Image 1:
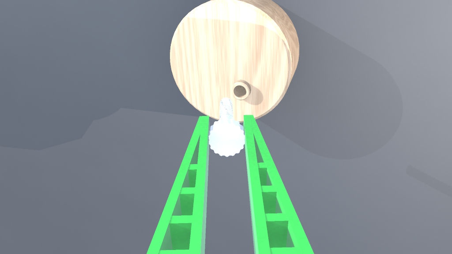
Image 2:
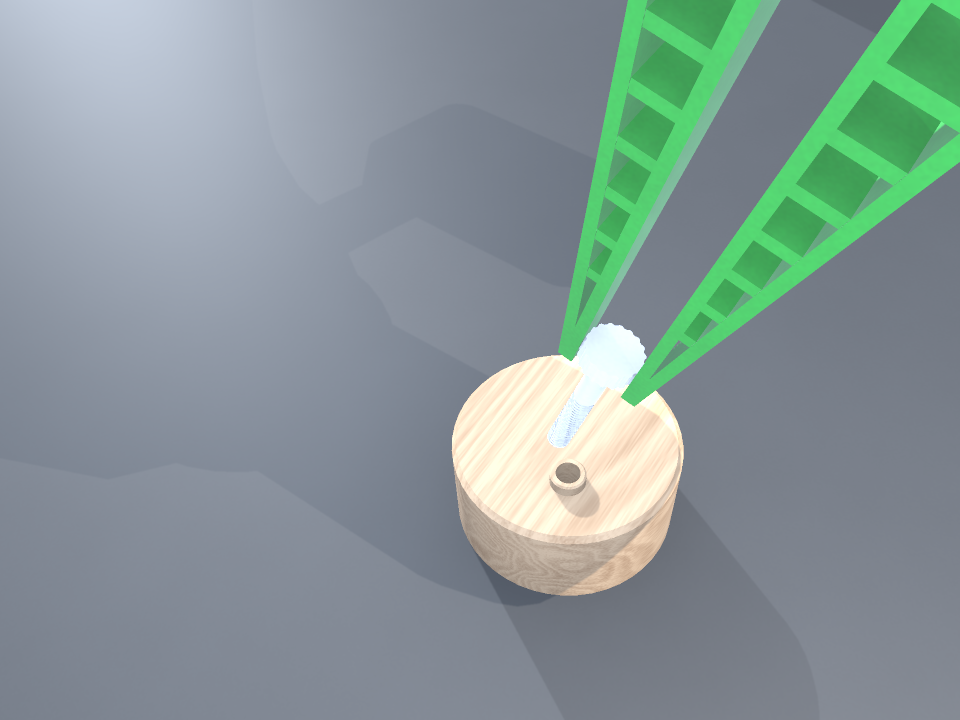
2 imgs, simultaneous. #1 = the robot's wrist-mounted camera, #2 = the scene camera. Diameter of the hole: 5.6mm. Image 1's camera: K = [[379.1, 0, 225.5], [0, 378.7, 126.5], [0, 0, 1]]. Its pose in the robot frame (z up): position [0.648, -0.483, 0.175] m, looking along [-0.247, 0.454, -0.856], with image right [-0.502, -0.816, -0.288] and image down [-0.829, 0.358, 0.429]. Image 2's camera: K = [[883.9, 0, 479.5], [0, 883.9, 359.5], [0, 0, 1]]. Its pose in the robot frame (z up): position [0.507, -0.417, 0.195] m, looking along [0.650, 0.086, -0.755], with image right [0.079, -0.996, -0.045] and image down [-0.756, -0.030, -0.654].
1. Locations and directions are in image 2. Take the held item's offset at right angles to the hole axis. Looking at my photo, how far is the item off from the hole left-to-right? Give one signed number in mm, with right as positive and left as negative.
-2.5 mm
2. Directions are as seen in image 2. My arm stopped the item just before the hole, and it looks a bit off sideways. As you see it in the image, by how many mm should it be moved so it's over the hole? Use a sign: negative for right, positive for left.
-2.5 mm
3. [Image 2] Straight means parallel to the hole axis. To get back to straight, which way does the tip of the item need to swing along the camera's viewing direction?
Toward the camera
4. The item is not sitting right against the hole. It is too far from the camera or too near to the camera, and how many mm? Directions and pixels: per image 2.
Too far from the camera, by 0.6 mm.
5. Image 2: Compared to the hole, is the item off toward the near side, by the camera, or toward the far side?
Toward the far side, 0.6 mm.
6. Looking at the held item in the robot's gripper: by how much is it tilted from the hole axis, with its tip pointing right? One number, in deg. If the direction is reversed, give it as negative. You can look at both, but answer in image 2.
-17
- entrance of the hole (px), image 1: [239, 91]
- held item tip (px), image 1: [226, 103]
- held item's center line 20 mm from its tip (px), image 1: [226, 122]
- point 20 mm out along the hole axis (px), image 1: [226, 109]
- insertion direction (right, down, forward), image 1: [0.29, -0.43, 0.86]
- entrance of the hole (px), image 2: [568, 472]
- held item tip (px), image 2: [558, 438]
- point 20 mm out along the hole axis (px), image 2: [571, 418]
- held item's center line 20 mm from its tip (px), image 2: [588, 390]
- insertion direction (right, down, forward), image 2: [0.05, 0.65, 0.76]
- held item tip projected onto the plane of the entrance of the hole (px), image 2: [556, 469]
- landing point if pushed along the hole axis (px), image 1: [234, 92]
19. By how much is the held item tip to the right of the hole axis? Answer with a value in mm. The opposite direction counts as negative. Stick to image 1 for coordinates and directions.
-2.5
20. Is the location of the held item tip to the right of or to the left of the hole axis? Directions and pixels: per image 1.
left
